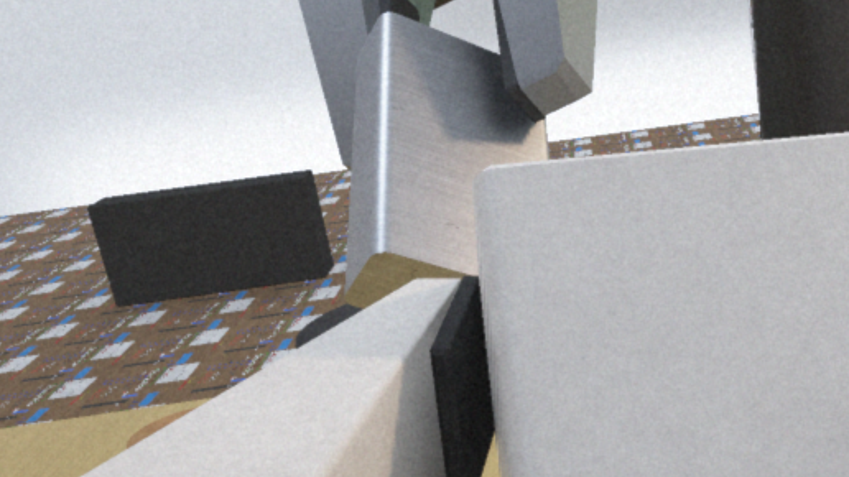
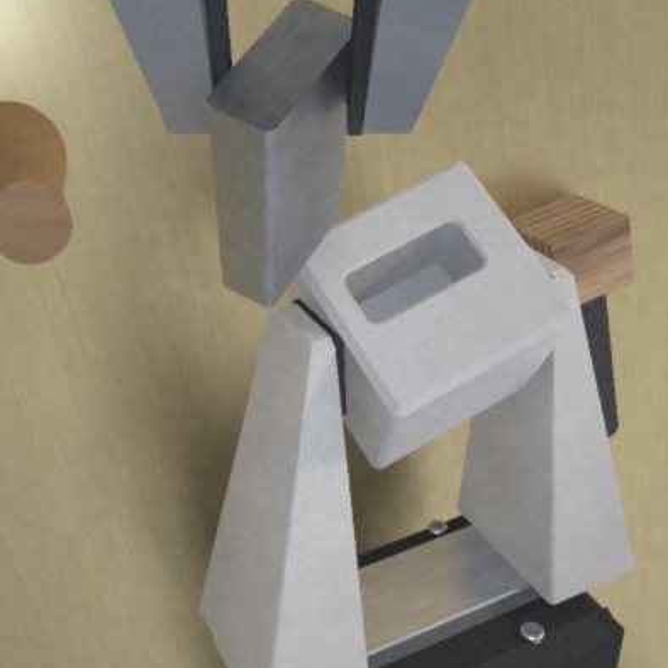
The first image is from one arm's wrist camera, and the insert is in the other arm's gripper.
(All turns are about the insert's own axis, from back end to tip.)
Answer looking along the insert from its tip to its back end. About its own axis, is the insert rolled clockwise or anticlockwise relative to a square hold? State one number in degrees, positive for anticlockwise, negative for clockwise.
+31
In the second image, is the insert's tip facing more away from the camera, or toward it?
Away
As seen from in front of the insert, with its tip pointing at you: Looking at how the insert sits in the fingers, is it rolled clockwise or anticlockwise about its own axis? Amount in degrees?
Anticlockwise, 31 deg
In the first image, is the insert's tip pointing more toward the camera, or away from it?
Toward
